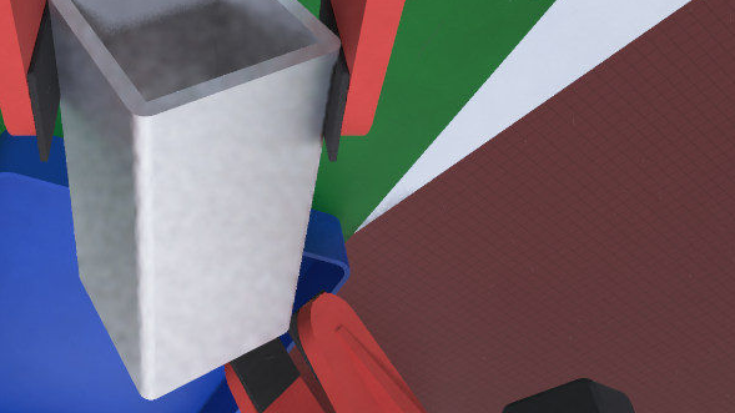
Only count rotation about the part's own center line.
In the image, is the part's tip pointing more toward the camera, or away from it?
away
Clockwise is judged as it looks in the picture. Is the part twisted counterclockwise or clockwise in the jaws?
counterclockwise
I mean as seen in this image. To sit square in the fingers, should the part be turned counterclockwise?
no
